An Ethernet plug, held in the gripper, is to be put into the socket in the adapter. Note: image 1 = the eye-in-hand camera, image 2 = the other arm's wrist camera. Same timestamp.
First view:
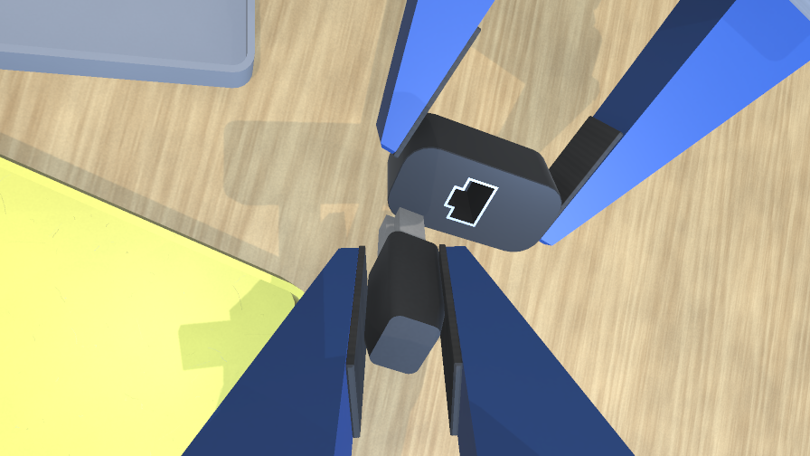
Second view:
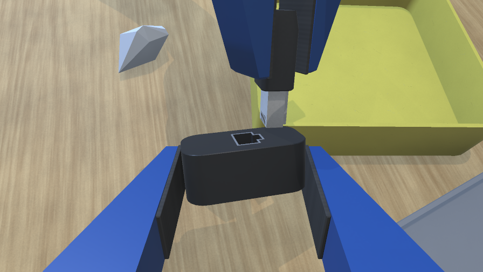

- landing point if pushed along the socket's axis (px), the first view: (402, 226)
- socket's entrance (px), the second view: (245, 138)
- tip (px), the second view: (270, 122)
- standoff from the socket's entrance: 0.9 mm
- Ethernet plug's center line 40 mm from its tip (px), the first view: (404, 338)
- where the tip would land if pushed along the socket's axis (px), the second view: (270, 124)
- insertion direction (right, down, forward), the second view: [0.05, 0.95, 0.31]
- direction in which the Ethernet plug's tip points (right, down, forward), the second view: [-0.02, 0.92, 0.40]
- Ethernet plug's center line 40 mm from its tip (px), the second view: (277, 16)
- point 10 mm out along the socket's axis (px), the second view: (243, 110)
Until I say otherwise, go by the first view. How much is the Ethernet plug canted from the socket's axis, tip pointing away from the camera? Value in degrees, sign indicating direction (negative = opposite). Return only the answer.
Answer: 7
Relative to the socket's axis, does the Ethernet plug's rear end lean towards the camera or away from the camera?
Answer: towards
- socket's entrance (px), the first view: (471, 203)
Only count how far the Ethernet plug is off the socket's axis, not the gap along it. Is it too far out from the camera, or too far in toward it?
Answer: Too far out from the camera, 5.0 mm.
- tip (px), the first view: (402, 229)
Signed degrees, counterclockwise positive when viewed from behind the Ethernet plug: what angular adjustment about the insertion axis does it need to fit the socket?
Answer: +2
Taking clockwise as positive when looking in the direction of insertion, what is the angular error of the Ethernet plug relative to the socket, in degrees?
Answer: 2°
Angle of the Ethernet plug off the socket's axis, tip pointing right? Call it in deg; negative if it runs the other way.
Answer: 0
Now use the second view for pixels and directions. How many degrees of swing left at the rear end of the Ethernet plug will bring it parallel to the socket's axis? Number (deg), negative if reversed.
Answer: 5
